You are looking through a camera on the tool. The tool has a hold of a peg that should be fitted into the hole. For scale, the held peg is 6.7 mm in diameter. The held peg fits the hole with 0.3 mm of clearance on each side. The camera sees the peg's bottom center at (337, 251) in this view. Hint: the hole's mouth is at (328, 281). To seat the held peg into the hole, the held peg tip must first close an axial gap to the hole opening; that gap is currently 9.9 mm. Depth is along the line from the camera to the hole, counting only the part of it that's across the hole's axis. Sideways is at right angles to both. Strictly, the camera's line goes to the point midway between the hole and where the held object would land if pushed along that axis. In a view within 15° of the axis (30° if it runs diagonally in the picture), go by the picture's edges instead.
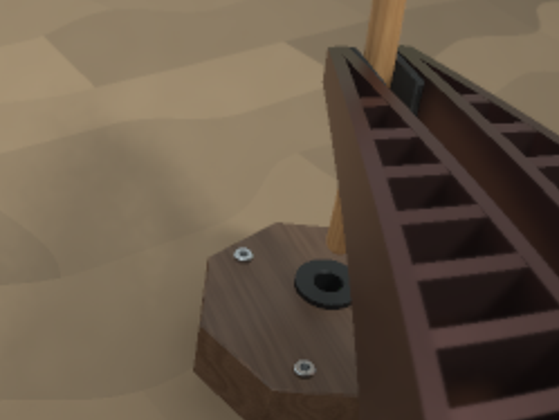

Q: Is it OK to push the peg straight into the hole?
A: Yes. It's lined up and straight, so slide it straight in.

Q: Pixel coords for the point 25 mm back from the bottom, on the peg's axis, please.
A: (358, 161)

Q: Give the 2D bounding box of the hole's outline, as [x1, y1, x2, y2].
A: [314, 271, 342, 291]

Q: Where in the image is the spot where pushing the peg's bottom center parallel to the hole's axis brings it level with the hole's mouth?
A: (329, 282)

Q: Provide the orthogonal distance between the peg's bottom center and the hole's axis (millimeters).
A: 1
